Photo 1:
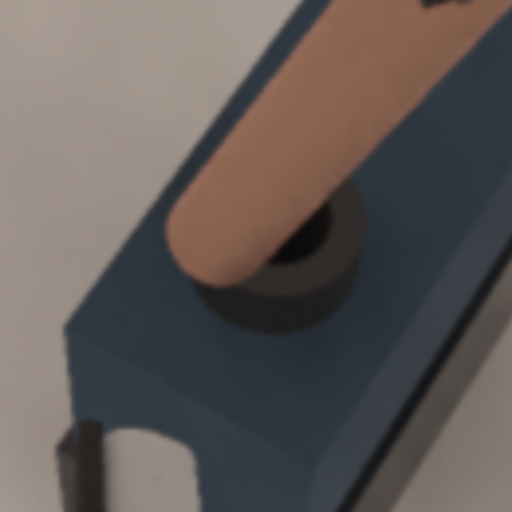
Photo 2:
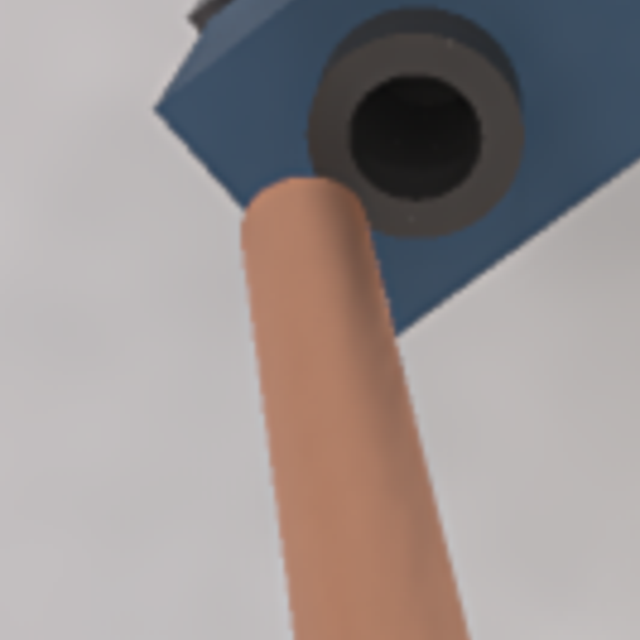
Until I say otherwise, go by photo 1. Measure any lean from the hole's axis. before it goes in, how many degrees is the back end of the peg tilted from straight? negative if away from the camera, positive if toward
+8°
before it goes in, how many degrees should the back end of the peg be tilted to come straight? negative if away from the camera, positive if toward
-8°
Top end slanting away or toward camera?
toward
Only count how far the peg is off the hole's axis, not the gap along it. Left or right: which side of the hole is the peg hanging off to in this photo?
left
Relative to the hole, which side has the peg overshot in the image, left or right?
Left
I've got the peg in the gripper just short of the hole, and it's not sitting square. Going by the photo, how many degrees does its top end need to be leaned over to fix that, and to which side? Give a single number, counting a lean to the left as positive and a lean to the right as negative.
16°
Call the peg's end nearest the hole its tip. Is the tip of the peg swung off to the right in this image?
No.
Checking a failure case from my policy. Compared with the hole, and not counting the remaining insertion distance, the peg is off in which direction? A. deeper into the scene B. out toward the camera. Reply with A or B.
B
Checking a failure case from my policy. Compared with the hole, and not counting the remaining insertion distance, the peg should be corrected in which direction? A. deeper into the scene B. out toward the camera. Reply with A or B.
A
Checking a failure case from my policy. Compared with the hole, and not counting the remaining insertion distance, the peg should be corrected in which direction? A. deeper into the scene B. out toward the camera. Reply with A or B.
A
